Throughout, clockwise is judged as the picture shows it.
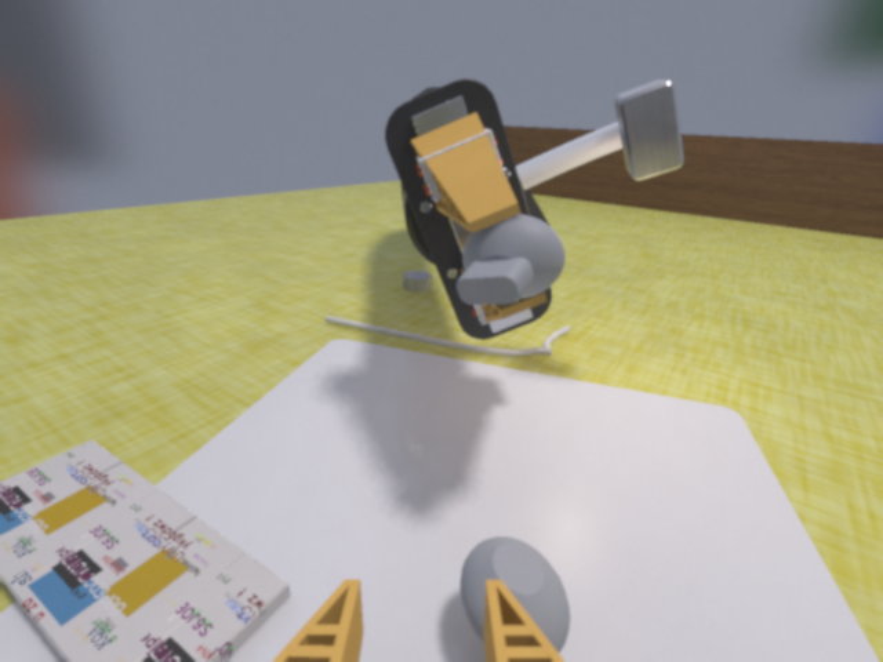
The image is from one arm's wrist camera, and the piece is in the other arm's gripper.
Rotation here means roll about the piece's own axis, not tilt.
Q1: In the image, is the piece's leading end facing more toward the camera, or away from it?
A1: toward
